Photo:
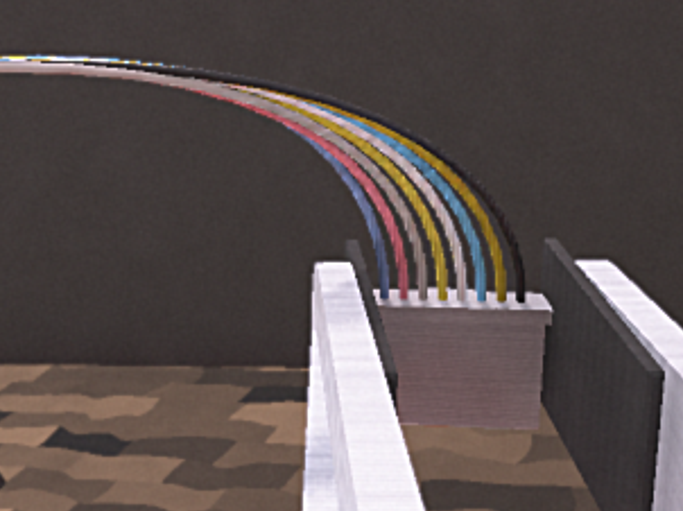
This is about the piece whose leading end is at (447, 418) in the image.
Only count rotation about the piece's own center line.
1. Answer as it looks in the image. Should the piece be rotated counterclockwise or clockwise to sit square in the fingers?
Counterclockwise
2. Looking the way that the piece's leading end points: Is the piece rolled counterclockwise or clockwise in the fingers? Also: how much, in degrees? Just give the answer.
Clockwise, 5°
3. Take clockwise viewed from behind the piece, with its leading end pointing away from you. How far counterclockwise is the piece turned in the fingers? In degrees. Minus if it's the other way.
-5
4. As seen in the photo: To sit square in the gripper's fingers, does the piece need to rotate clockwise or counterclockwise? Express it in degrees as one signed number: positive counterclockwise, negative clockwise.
5
